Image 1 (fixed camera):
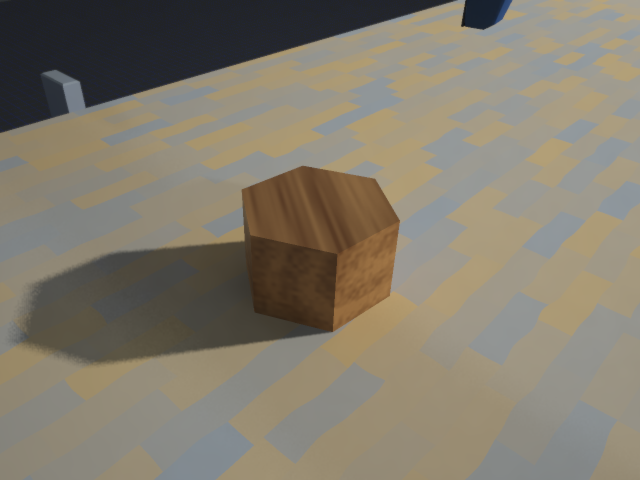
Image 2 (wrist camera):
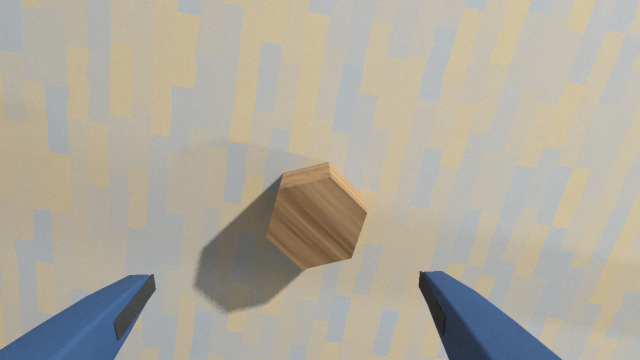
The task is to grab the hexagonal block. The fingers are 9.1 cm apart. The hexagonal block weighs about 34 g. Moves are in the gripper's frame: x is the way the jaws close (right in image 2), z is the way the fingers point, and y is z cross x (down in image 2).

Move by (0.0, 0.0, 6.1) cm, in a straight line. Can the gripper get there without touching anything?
Yes

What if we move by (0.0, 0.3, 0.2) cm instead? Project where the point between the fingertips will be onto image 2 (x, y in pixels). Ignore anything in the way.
(288, 283)

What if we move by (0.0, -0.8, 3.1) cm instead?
(292, 222)
